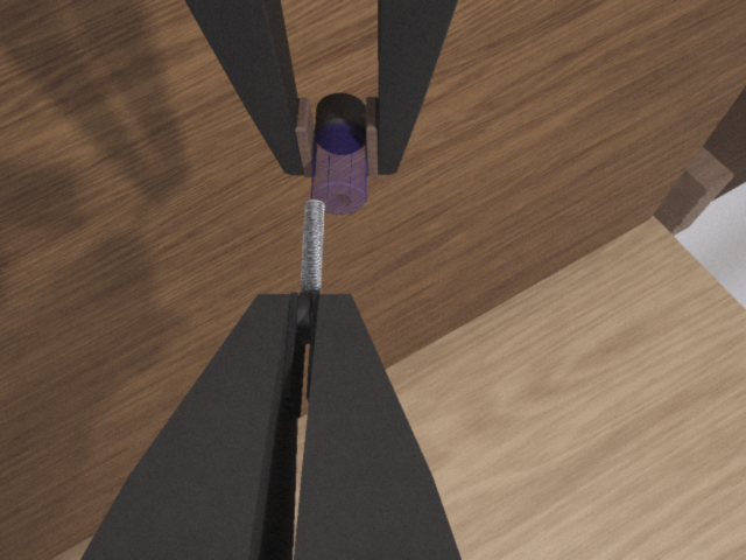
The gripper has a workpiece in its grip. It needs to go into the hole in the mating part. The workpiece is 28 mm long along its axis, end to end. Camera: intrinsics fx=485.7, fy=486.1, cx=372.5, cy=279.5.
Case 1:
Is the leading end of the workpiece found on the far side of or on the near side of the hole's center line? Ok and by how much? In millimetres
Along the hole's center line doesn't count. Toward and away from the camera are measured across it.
0.6 mm to the far side

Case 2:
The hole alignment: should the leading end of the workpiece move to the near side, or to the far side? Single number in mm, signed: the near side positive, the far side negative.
0.6

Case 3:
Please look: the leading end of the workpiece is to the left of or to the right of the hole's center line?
left

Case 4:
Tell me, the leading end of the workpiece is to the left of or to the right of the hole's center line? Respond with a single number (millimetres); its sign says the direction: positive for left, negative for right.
4.7

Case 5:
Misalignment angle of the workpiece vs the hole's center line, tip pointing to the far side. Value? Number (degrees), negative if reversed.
-5

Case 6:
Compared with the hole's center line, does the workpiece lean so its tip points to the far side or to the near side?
near side
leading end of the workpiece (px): [314, 204]
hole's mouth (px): [338, 200]
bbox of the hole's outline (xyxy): [326, 193, 350, 206]
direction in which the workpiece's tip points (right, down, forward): [0.00, -0.94, 0.34]
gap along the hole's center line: 0.9 mm
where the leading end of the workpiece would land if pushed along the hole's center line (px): [314, 200]
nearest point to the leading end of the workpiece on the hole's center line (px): [338, 203]
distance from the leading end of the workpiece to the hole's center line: 4.7 mm
